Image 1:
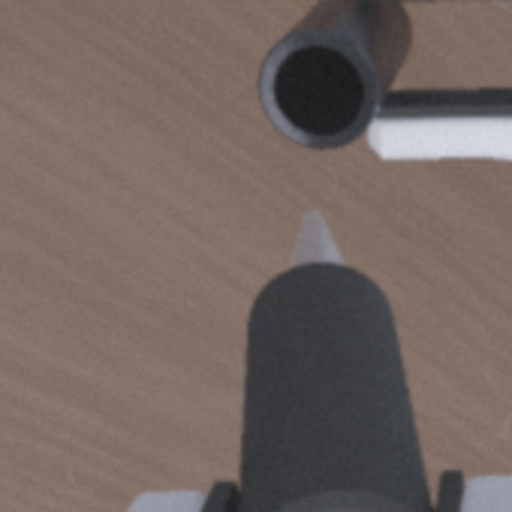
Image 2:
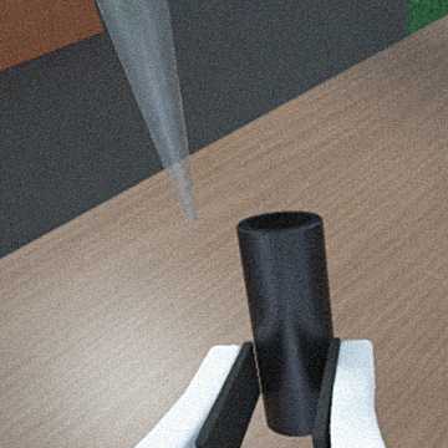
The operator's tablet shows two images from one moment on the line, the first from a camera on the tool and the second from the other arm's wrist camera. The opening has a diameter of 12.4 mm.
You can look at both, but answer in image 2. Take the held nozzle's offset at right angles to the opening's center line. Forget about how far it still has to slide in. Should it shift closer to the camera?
Yes
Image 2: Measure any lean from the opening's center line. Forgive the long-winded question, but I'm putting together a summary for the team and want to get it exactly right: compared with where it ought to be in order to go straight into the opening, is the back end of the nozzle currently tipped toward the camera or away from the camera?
Toward
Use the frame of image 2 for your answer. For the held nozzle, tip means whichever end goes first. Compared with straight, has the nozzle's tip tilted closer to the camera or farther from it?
Farther from the camera.
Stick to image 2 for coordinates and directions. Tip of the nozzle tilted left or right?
Right
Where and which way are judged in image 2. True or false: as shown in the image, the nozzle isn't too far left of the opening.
False
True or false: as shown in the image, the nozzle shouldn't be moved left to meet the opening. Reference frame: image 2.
True
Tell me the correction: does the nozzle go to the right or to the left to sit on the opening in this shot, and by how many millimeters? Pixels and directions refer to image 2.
To the right, 16.2 millimeters
